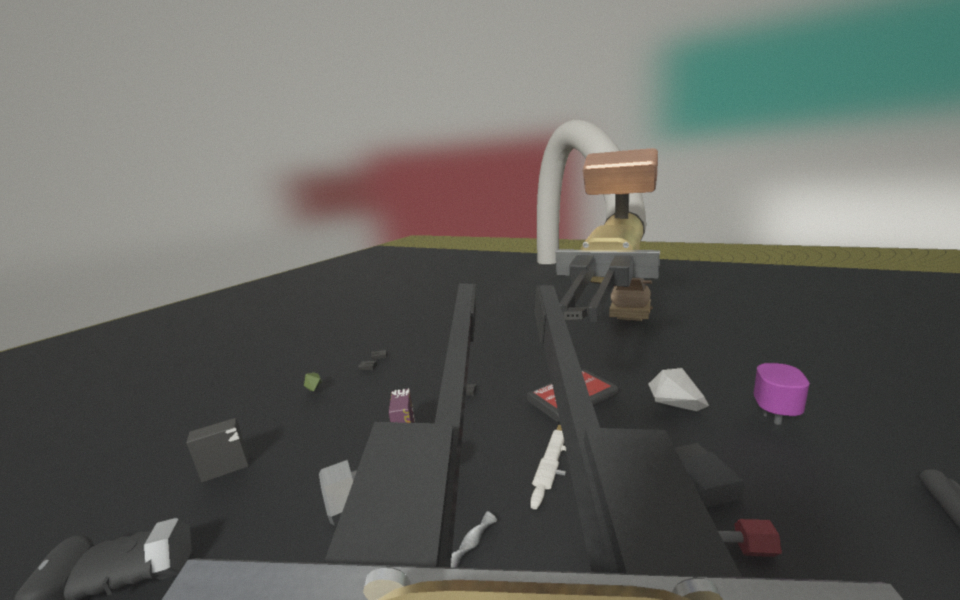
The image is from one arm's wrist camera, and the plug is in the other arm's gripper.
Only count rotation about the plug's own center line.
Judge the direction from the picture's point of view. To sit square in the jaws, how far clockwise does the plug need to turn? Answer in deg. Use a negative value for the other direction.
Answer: 6
